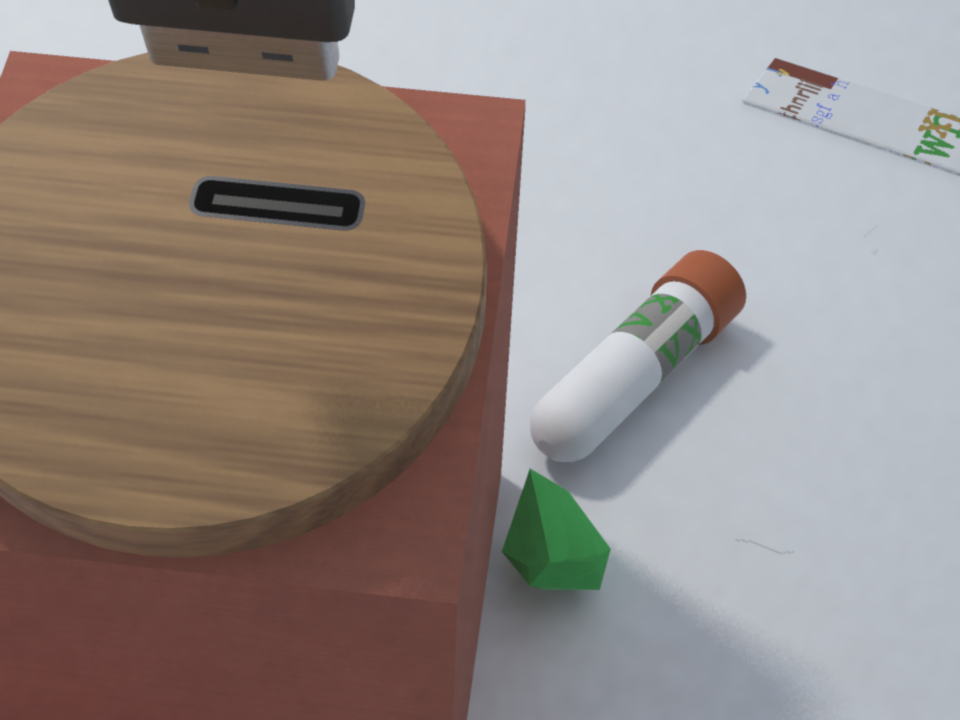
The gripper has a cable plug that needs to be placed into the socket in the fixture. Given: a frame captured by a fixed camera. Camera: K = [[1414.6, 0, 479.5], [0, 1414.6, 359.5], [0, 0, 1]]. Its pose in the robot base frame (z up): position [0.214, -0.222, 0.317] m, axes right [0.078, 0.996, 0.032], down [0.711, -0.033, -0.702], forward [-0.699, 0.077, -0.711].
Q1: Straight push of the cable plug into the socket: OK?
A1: Yes. It's lined up and straight, so slide it straight in.

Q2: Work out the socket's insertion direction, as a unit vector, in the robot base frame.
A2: [-0.27, 0.05, -0.96]

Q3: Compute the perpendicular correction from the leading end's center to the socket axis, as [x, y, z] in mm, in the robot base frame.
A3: [0.0, 0.1, 0.0]

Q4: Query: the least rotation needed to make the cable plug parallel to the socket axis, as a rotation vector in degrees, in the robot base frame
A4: [0, 0, 0]

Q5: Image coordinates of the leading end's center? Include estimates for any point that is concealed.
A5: (244, 57)

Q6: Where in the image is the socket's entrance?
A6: (277, 203)

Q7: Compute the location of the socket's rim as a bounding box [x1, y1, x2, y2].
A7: [195, 180, 358, 226]

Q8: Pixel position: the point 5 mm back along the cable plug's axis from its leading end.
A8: (239, 35)

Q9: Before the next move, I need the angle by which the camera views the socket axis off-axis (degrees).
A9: 36

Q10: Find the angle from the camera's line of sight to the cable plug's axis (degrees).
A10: 42

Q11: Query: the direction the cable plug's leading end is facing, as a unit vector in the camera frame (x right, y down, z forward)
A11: [0.00, 0.49, 0.87]

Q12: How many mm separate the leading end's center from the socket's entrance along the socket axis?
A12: 40.5 mm

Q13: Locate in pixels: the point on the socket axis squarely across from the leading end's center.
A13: (245, 57)

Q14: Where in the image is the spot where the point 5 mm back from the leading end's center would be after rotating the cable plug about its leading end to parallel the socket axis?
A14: (239, 35)

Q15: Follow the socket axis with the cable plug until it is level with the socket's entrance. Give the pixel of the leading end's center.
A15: (276, 203)
